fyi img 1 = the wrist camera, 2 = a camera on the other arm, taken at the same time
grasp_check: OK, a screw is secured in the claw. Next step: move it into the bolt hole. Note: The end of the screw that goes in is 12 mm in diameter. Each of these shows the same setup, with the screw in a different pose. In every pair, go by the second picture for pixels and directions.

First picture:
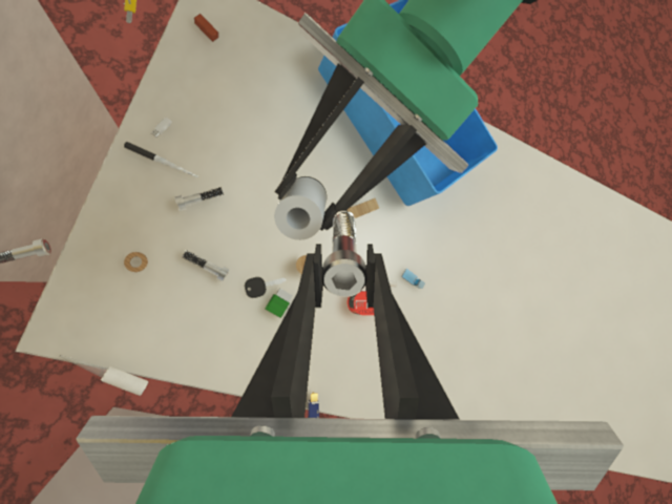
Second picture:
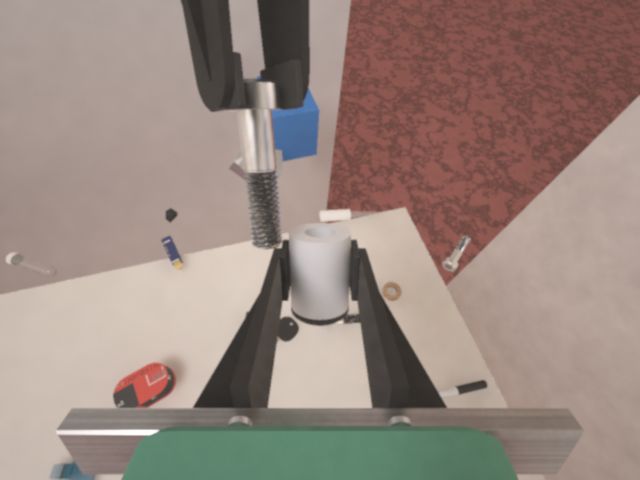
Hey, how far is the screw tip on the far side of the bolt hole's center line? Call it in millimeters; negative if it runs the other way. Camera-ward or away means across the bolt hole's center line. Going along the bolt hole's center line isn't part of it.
-14
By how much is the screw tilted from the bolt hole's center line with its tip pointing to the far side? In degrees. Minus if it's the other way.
-1
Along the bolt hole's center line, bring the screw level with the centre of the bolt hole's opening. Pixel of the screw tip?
(267, 245)

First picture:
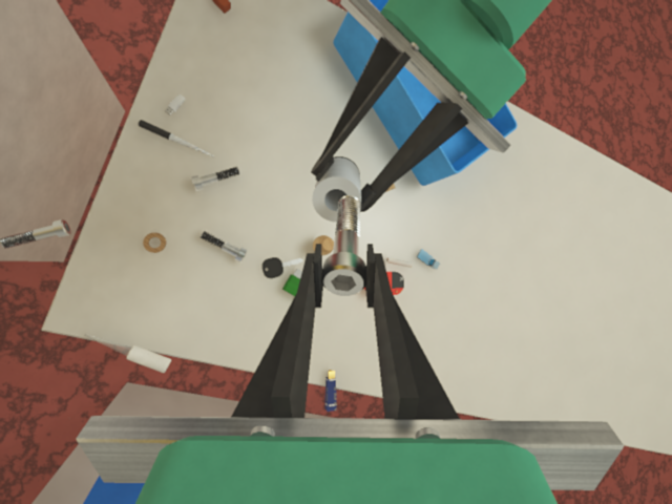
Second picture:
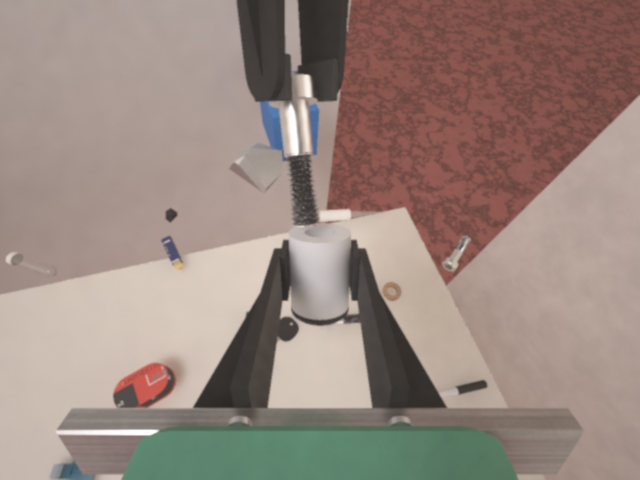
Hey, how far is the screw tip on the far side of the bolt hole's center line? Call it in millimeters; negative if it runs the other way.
-4
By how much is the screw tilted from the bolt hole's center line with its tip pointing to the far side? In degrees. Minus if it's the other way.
-9
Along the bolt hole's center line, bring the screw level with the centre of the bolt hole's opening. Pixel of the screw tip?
(306, 235)

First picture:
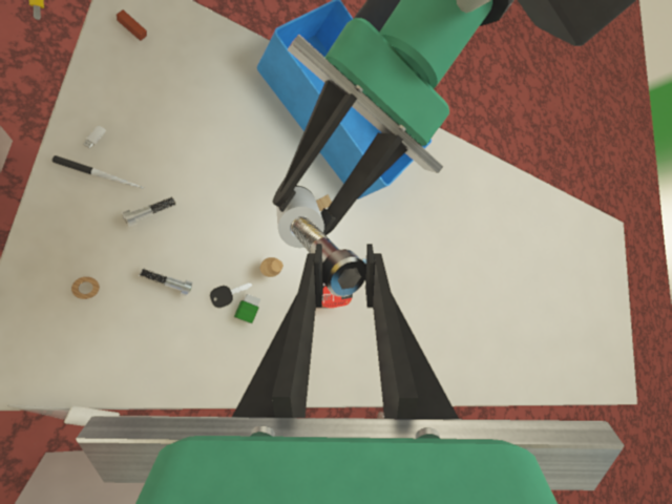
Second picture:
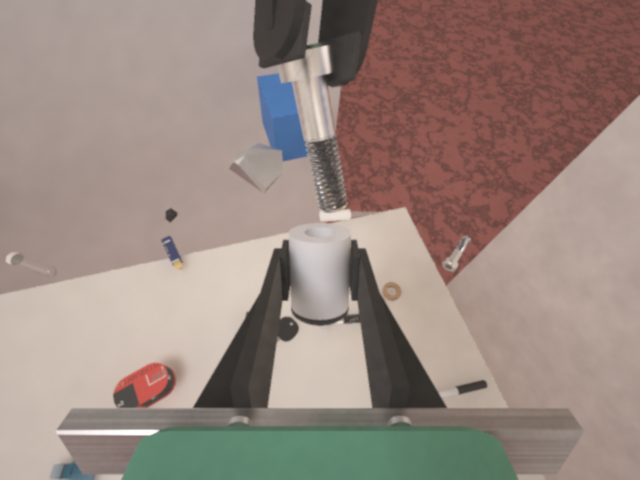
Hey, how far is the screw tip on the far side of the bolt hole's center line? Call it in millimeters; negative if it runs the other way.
-5
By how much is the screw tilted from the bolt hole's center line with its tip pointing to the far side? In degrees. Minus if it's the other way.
10
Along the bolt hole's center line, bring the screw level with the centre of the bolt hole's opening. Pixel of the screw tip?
(332, 236)

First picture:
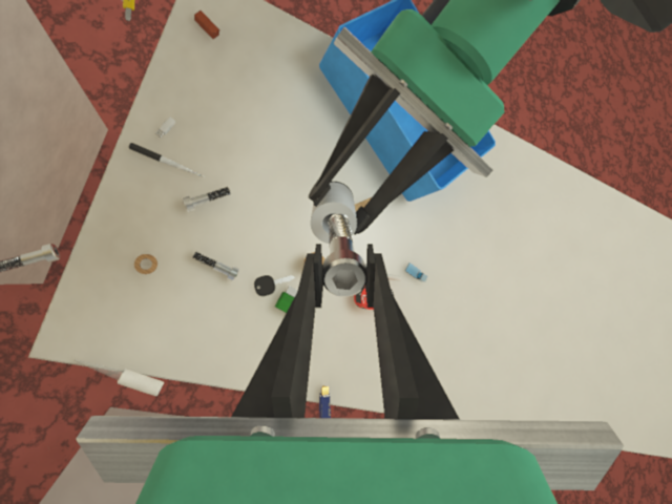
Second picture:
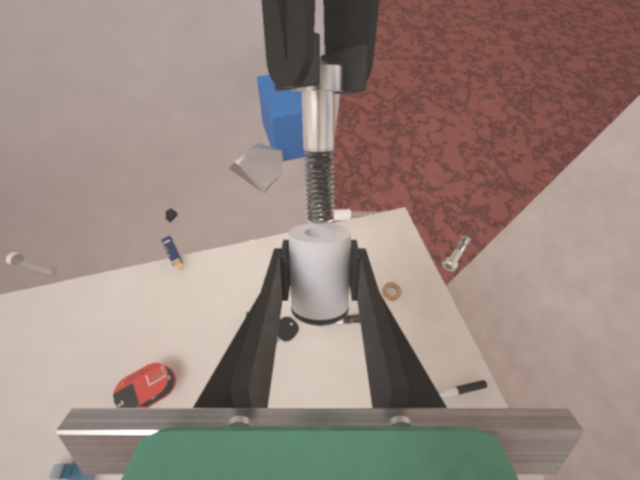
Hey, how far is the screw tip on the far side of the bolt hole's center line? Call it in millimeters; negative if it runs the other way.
-5
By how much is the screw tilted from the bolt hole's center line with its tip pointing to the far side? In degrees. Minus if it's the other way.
2
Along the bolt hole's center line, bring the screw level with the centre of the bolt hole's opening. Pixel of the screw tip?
(320, 236)

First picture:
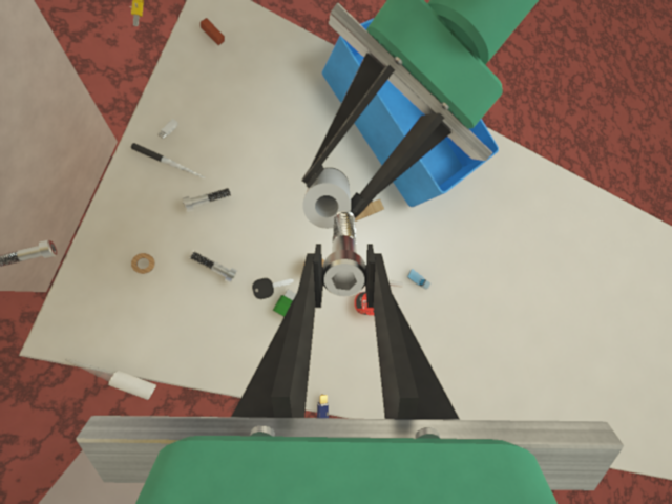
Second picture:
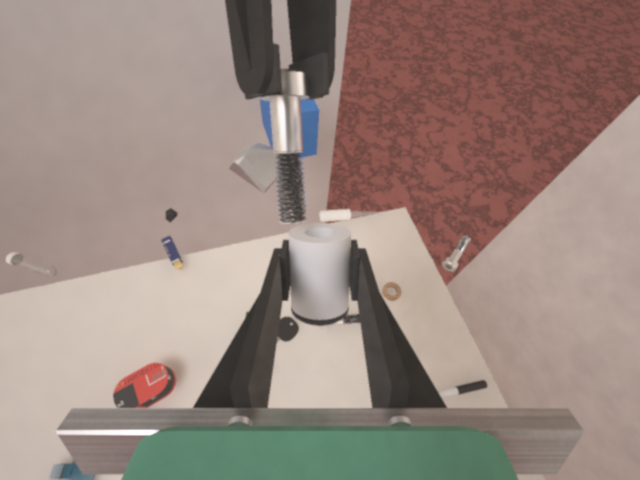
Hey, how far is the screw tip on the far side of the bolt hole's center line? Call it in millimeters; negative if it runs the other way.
-1
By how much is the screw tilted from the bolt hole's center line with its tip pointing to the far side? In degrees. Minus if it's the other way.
-3
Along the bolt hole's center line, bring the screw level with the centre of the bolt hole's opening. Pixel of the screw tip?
(293, 233)

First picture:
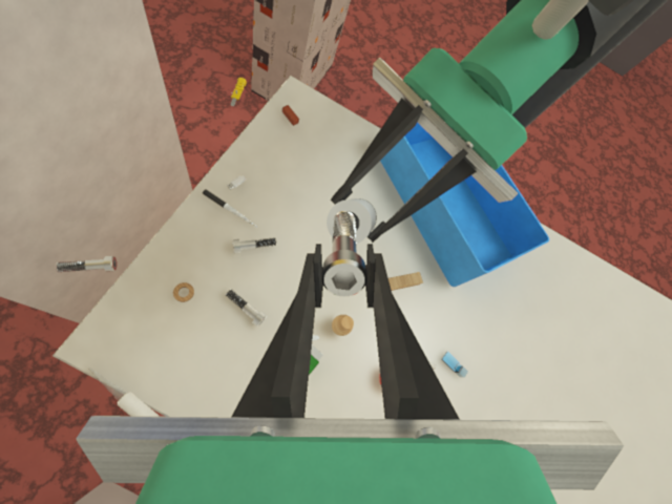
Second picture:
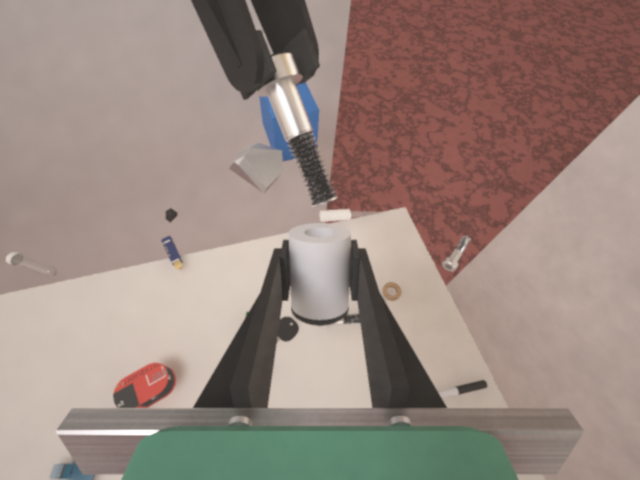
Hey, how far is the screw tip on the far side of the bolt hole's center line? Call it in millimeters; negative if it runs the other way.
-2
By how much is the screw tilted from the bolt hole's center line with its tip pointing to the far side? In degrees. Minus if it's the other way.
-8
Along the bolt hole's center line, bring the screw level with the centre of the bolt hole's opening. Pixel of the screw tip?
(324, 233)
